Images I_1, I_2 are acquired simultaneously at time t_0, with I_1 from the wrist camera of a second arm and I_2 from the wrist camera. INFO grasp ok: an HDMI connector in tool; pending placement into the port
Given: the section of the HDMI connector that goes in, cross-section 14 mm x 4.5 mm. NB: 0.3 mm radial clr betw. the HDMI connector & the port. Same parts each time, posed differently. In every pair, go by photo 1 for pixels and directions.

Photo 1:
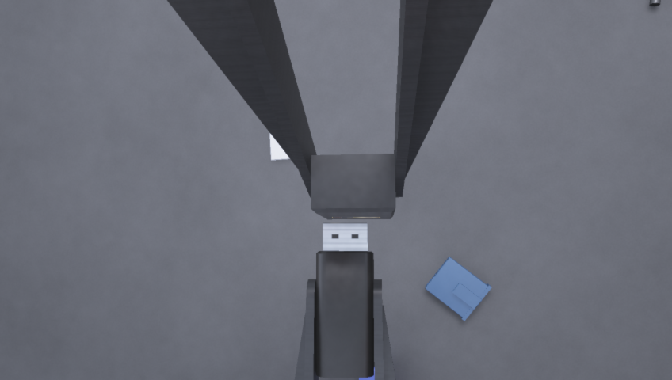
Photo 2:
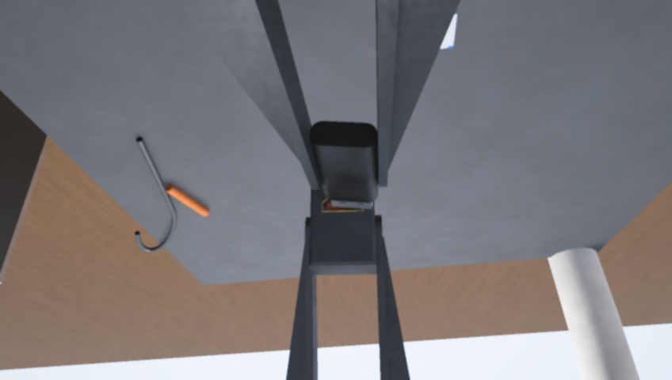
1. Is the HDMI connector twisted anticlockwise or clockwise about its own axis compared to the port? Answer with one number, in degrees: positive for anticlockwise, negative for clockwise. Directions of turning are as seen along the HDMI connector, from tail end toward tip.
-6

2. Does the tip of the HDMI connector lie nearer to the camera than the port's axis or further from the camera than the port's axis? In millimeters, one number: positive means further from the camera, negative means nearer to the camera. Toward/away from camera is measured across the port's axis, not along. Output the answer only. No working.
0

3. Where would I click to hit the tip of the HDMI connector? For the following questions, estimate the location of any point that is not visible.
(344, 222)

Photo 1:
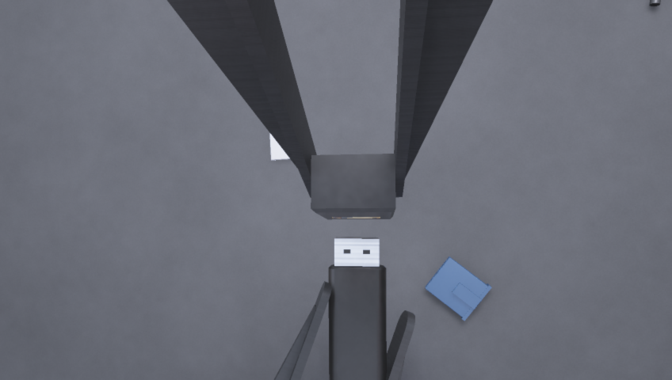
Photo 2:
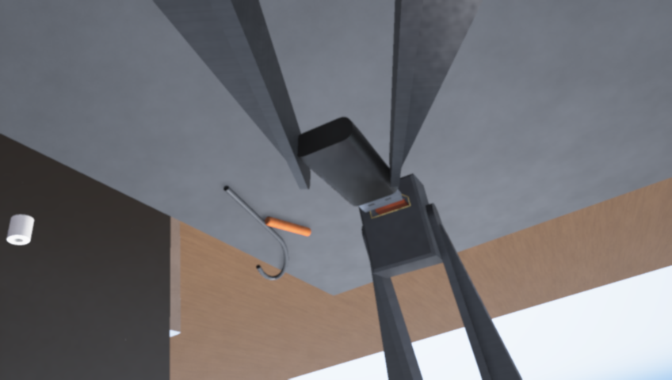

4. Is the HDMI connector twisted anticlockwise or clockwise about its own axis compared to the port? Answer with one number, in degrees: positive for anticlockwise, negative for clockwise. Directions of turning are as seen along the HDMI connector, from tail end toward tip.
0

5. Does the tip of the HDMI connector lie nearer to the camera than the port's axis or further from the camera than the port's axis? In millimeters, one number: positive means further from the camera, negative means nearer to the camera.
0

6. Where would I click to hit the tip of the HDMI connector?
(357, 237)

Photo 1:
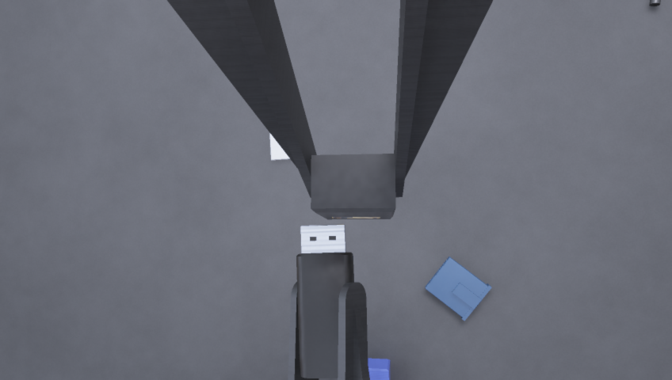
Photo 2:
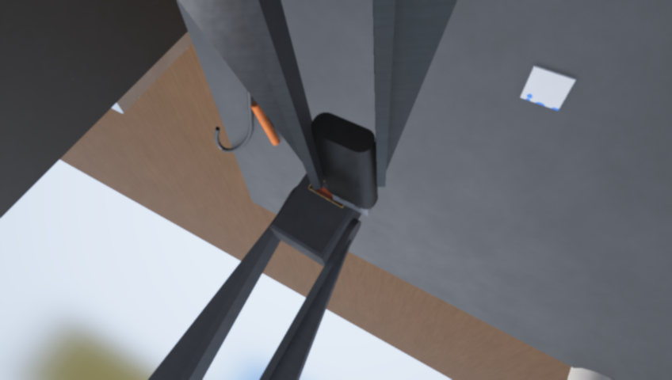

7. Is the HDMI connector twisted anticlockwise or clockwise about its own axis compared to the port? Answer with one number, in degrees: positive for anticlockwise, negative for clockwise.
3

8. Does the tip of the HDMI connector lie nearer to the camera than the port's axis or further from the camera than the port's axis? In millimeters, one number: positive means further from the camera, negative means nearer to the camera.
1

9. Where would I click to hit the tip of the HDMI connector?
(323, 224)

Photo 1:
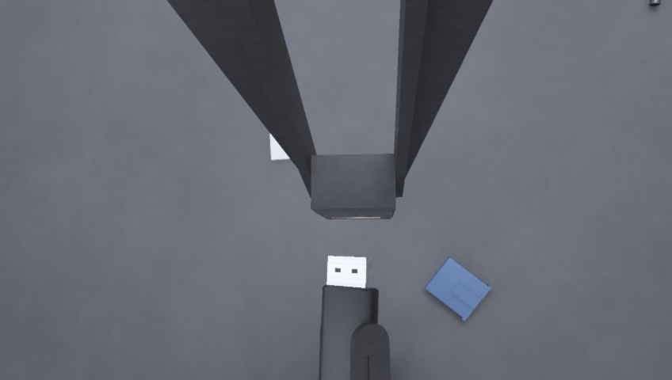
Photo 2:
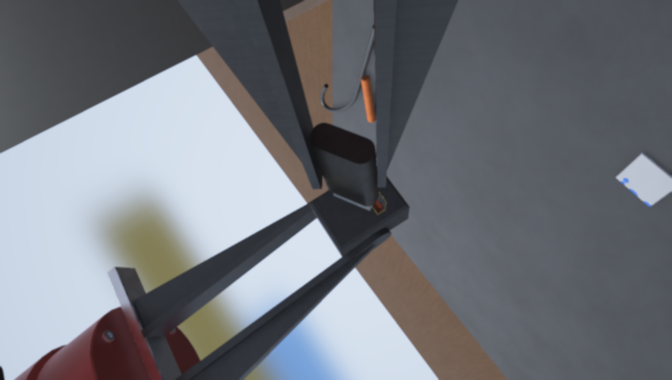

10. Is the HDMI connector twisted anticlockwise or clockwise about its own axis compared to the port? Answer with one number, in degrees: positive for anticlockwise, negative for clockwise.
32

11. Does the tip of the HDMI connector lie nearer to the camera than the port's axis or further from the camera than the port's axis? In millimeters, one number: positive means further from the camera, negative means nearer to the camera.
-8

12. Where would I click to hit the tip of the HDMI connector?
(351, 256)

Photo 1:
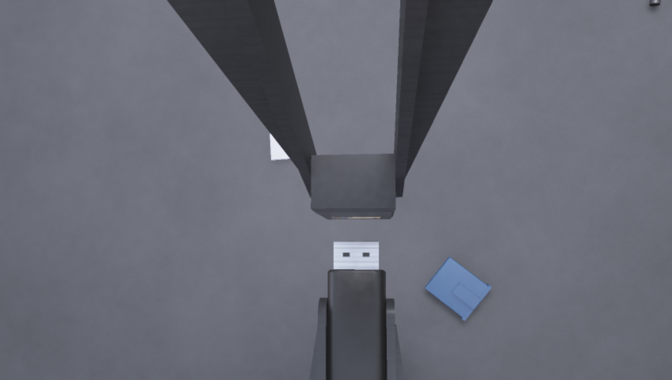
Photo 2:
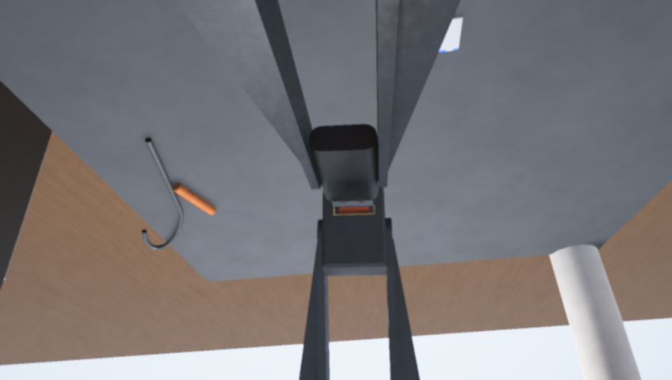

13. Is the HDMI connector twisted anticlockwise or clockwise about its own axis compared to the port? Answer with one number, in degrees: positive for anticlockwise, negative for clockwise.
0

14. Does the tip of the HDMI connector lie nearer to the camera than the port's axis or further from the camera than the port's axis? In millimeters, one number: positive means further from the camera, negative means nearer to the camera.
0

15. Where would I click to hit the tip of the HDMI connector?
(356, 241)
